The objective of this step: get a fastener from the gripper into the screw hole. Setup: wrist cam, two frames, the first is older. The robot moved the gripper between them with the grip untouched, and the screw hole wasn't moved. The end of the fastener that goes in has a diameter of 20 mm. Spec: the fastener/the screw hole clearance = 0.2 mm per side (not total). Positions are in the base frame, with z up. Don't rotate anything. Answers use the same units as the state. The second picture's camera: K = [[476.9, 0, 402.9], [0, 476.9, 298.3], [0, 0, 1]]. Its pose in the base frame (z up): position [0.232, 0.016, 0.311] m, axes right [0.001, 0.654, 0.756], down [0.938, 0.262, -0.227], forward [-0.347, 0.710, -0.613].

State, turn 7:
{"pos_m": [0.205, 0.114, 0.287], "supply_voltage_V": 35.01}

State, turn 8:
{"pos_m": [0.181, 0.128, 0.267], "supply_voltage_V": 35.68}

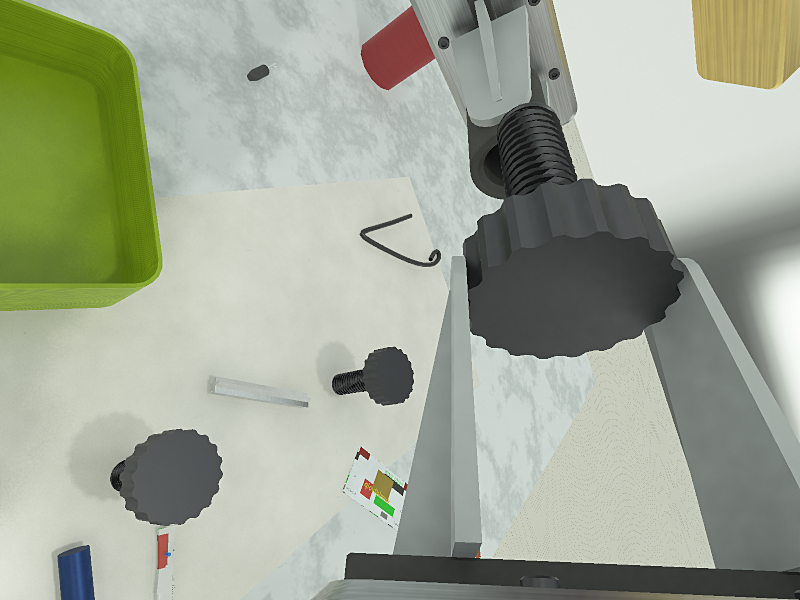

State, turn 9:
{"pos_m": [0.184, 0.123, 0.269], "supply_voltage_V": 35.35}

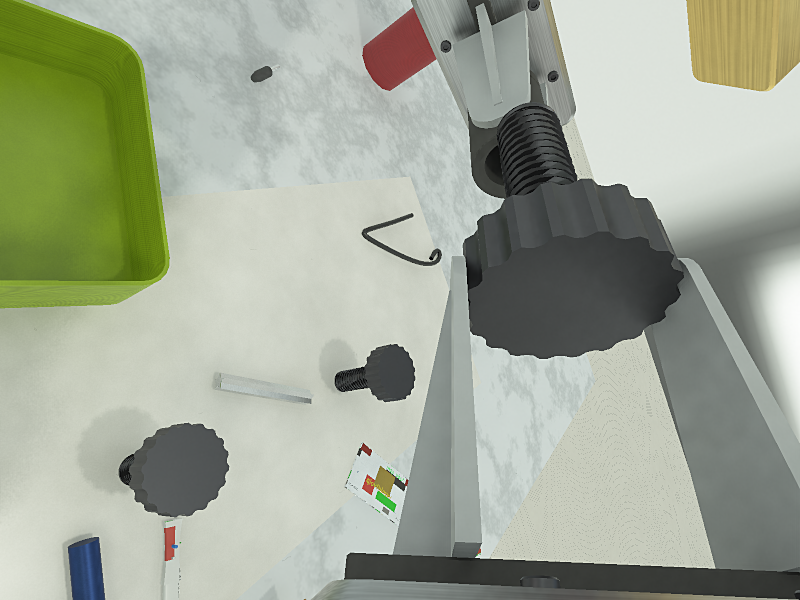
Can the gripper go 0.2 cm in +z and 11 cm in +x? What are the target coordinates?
[0.294, 0.123, 0.271]
